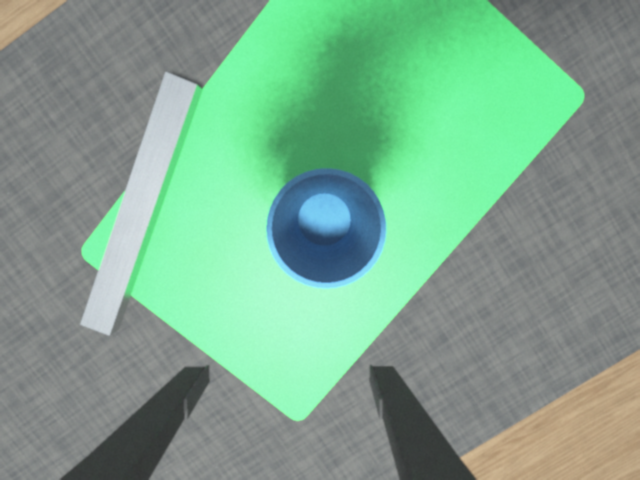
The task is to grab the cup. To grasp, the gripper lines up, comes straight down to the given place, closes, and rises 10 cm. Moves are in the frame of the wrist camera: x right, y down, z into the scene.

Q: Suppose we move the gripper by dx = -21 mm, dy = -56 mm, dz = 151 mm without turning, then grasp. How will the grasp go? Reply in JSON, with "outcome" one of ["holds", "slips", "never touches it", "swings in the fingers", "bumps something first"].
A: {"outcome": "holds"}

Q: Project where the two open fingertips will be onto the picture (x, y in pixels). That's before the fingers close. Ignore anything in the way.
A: (242, 223) and (314, 223)
